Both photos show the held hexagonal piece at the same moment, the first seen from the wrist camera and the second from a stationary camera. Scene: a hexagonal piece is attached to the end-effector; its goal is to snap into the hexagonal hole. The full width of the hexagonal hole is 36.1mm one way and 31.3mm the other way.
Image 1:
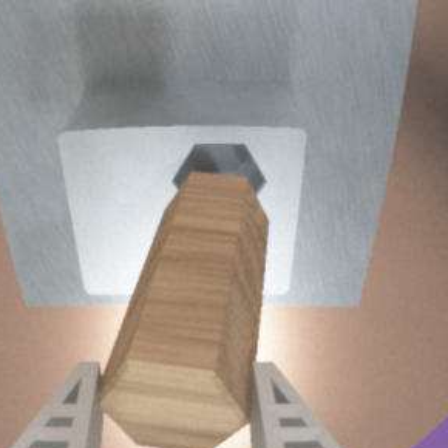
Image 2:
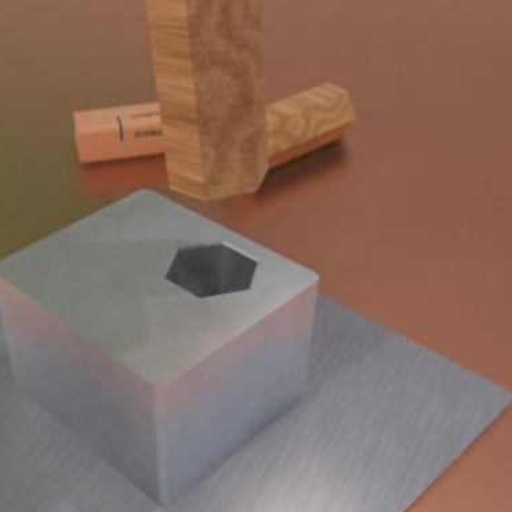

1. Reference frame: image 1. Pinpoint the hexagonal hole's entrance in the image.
[219, 181]
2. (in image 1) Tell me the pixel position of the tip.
[217, 212]
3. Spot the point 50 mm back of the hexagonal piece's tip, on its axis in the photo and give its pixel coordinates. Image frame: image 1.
[194, 309]
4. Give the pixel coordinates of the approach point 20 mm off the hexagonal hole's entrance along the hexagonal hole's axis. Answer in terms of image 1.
[221, 206]
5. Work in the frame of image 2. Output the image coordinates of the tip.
[219, 181]
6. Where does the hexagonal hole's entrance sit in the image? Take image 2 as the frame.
[211, 267]
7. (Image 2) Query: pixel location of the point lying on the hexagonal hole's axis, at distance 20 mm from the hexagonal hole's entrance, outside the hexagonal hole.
[212, 222]
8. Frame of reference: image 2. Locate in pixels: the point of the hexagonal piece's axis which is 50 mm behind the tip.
[206, 34]
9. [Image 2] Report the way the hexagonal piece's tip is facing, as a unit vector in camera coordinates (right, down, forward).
[0.14, 0.82, 0.55]
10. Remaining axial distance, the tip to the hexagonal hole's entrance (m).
0.0336 m
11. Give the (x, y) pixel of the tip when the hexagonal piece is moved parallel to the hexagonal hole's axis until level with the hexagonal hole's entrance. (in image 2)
[217, 260]
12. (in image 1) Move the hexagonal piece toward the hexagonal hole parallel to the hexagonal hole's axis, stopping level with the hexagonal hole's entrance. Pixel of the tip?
[214, 169]
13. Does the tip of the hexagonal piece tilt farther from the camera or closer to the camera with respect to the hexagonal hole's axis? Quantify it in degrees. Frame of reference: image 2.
Closer, 5°
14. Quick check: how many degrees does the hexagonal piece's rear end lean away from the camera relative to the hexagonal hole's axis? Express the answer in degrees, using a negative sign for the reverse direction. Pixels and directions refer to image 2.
5
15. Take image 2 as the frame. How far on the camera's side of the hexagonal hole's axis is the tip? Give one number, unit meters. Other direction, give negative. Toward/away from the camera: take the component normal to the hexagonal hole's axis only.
-0.0051
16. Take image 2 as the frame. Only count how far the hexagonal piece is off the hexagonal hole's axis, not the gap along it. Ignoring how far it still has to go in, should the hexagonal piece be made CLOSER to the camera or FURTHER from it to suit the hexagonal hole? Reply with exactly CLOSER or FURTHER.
CLOSER
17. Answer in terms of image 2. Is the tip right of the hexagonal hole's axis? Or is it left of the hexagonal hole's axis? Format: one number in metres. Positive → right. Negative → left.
0.0022
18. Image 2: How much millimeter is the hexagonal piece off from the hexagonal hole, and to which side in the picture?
2.2 mm to the right
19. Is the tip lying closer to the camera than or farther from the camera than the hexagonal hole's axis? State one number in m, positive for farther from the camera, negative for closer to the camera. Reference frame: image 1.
-0.0053
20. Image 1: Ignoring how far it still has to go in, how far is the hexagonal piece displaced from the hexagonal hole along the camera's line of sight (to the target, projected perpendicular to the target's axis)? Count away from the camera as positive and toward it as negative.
-5.3 mm
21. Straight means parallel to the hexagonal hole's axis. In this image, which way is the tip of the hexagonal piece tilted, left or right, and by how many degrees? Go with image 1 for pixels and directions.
Right, 8 degrees
